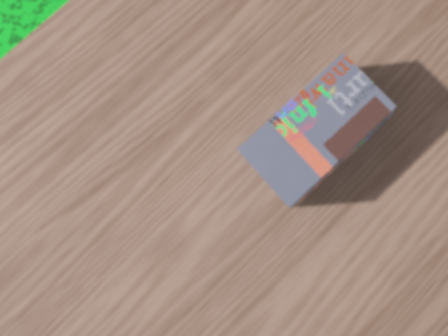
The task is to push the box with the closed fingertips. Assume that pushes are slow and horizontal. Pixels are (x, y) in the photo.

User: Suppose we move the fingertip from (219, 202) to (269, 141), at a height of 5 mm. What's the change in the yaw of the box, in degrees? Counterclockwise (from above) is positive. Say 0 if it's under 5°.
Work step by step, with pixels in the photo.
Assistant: In the photo, it goes mostly up.
The center of mass is at (318, 131).
The push's line passes left of the center of mass.
Pushing up, left of the center of mass, turns it clockwise.
Answer: -16
